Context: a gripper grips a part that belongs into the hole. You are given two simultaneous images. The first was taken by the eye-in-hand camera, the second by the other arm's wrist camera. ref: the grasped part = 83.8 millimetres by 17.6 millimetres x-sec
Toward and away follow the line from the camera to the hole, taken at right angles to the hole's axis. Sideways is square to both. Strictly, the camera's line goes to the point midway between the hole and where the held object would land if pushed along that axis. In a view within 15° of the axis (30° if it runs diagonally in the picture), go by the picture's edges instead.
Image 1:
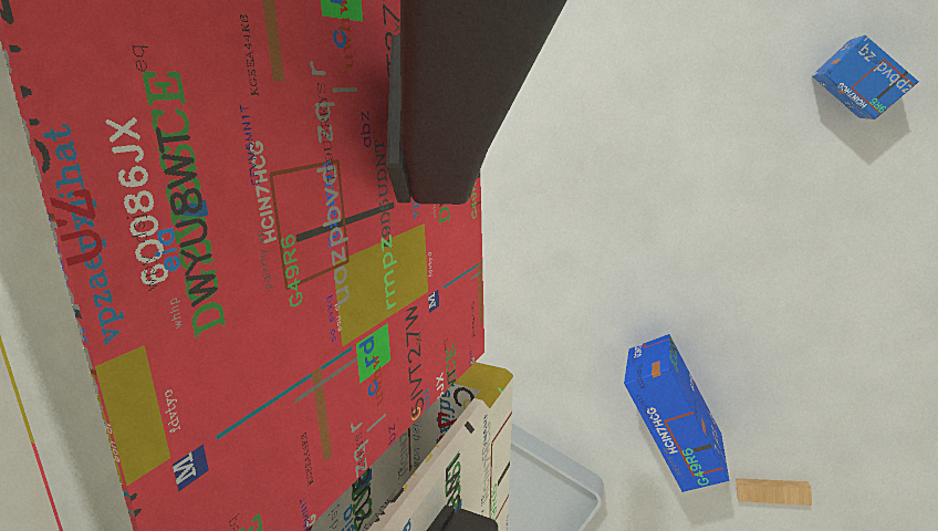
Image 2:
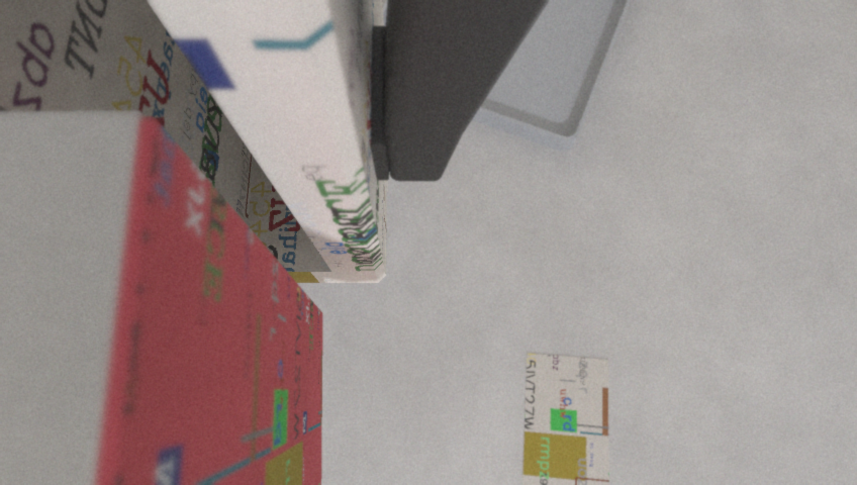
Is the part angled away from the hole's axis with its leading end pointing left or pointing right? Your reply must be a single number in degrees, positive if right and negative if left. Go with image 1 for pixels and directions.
2
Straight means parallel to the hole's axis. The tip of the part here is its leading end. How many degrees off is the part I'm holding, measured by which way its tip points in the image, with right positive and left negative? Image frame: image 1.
2°
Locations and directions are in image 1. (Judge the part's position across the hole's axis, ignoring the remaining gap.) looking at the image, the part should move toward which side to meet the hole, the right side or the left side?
the left side
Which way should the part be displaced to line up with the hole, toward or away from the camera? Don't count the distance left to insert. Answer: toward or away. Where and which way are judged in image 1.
toward
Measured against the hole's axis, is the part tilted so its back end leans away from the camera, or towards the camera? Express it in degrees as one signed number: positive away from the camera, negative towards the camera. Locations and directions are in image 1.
1
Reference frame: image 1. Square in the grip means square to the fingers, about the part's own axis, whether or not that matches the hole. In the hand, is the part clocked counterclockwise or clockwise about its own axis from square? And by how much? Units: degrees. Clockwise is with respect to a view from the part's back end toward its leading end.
Clockwise, 28°
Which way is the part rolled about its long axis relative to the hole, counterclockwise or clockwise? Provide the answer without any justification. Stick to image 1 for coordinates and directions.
Clockwise
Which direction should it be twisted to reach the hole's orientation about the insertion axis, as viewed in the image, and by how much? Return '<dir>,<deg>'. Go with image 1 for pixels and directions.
counterclockwise,2
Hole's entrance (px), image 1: (341, 490)
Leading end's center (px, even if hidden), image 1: (346, 441)
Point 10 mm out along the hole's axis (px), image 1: (337, 445)
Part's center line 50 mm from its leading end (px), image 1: (315, 171)
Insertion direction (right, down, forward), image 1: [-0.01, 0.95, 0.32]
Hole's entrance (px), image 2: (215, 204)
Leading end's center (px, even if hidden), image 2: (222, 268)
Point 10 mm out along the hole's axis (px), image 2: (207, 274)
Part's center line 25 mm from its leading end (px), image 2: (210, 459)
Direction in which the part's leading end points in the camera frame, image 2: [-0.05, -0.96, 0.28]
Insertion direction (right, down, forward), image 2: [-0.01, -0.96, 0.27]
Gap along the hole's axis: 8 mm
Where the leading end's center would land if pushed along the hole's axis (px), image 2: (228, 212)
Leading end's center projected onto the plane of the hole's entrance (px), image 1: (349, 478)
